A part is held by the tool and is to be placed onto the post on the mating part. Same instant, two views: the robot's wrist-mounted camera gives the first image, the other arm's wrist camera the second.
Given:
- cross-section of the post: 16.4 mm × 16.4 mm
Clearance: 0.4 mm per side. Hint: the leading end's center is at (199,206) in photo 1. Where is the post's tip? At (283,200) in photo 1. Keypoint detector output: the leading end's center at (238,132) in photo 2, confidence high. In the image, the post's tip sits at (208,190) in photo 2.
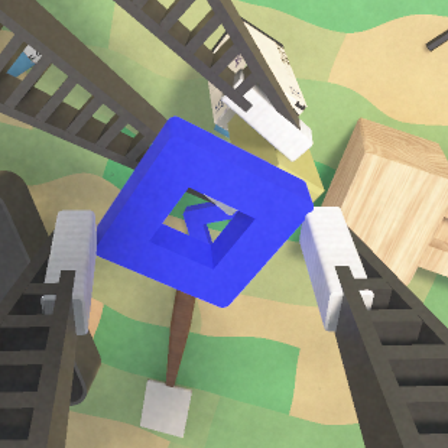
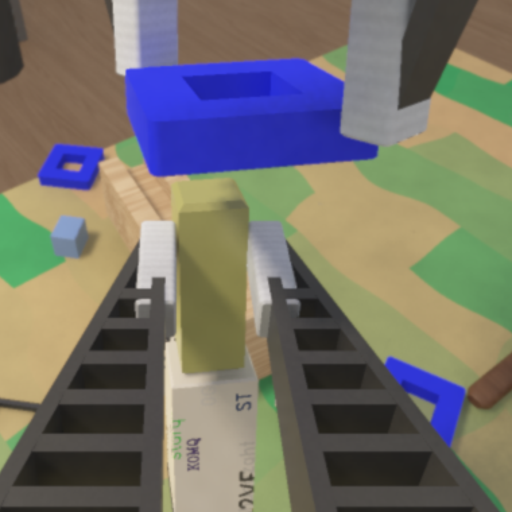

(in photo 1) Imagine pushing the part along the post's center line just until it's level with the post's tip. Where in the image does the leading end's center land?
(194,151)
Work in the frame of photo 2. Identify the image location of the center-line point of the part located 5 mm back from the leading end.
(238,105)
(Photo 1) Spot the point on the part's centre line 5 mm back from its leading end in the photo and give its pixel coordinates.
(200,219)
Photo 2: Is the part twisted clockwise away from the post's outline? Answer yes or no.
No
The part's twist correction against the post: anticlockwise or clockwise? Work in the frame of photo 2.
The twist correction is clockwise.
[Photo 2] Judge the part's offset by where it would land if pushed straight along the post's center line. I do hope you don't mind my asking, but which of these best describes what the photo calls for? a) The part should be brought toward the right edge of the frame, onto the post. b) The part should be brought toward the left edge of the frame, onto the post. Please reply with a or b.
b
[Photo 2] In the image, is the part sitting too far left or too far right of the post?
Right
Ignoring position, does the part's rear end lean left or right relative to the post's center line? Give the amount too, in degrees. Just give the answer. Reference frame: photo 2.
0°
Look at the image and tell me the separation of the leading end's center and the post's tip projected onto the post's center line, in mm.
24.5
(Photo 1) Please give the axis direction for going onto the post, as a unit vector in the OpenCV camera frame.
[0.00, -0.56, 0.83]
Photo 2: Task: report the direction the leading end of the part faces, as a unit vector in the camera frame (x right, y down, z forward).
[0.02, 0.92, 0.40]
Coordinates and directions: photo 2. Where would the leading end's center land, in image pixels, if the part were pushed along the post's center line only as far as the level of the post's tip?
(235,251)
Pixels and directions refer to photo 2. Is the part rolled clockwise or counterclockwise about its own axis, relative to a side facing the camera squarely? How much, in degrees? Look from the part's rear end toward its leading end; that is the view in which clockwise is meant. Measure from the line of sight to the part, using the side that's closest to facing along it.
16° counterclockwise
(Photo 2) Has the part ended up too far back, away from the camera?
No
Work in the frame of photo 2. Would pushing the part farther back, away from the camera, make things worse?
No
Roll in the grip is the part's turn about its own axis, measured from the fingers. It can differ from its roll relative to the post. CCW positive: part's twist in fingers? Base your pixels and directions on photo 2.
-31°
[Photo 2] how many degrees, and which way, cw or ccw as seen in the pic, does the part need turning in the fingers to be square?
31° ccw
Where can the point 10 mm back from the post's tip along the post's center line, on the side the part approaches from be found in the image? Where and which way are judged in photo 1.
(289,222)
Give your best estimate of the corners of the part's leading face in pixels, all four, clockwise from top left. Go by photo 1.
(172,113), (309,182), (222,284), (94,229)
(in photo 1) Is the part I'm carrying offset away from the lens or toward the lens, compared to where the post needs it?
It's offset toward the lens.
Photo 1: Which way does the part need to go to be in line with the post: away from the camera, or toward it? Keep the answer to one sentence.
It needs to go away from the camera.
